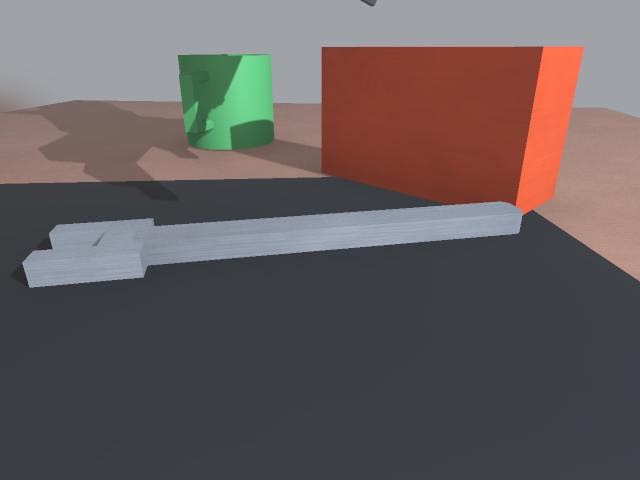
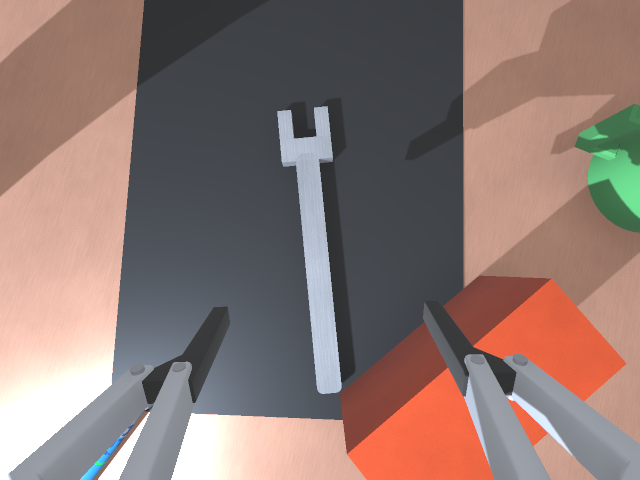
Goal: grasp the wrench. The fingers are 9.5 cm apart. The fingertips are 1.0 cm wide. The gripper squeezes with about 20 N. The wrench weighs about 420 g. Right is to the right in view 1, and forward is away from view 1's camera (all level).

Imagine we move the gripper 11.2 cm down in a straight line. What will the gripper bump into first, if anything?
The block
